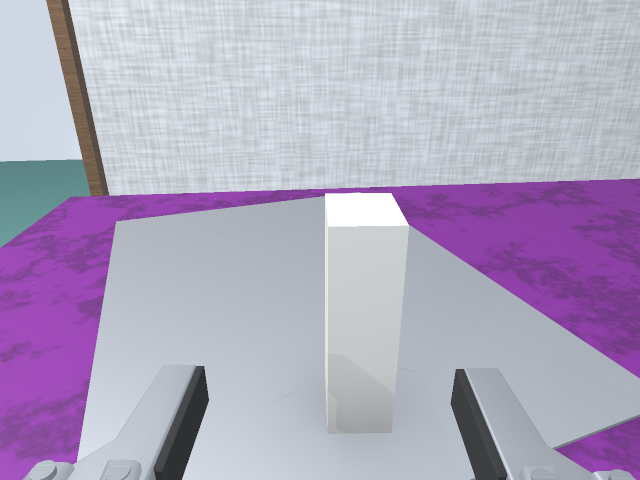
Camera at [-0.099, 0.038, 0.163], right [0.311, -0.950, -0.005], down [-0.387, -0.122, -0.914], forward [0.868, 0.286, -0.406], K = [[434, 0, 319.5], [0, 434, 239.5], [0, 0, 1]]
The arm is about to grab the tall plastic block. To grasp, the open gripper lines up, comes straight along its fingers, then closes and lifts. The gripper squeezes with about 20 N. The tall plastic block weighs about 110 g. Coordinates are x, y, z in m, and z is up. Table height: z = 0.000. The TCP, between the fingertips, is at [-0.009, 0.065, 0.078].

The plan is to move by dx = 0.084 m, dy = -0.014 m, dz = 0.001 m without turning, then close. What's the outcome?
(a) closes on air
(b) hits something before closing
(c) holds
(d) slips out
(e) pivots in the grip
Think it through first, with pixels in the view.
Open fingertips: [338, 257] and [495, 258]
Their height above the table: 0.079 m
Way in: a finger hits the tall plastic block at [328, 296].
Answer: b
